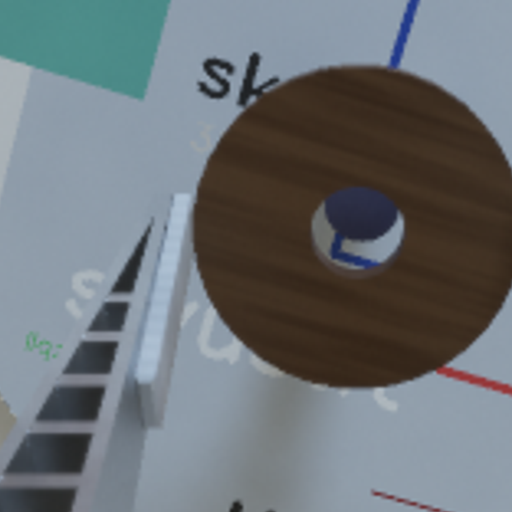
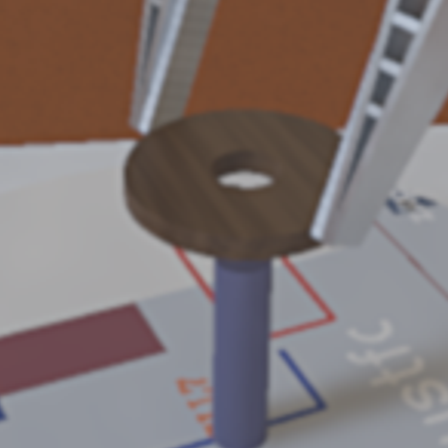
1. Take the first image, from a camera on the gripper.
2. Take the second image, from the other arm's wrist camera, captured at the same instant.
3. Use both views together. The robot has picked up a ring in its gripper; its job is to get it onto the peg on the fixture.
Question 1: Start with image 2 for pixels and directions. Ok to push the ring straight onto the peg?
No. Shift the ring 1 mm to the far side. Then slide it straight on.
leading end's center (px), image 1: (357, 224)
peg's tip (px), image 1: (362, 205)
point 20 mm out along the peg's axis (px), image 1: (362, 237)
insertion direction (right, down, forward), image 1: [0.00, -0.24, 0.97]
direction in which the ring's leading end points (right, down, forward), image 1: [0.00, -0.24, 0.97]
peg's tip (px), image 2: (243, 255)
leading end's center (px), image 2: (245, 191)
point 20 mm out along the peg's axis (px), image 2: (244, 162)
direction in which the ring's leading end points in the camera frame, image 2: [-0.01, 0.86, 0.51]
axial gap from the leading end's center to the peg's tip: 14 mm
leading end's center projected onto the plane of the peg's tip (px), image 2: (244, 257)
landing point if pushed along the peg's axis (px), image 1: (357, 202)
